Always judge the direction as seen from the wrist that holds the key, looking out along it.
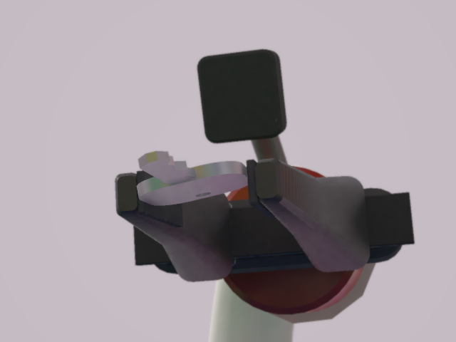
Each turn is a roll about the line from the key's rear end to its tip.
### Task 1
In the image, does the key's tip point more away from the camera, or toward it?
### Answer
toward

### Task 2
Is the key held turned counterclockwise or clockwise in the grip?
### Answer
clockwise

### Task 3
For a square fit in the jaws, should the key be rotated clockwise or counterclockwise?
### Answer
counterclockwise
